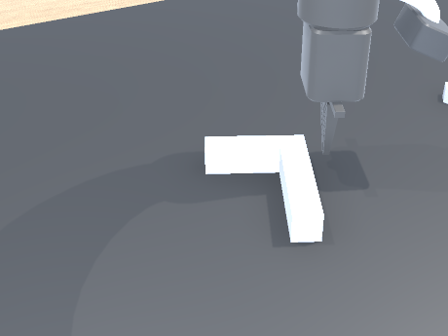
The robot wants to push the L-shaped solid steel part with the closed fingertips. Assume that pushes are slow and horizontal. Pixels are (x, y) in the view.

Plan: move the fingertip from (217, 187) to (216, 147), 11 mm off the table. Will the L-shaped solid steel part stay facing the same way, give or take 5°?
No.

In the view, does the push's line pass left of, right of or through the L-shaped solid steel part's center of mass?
Left of it

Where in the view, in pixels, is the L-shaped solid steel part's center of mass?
(277, 173)

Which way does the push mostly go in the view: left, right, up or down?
up
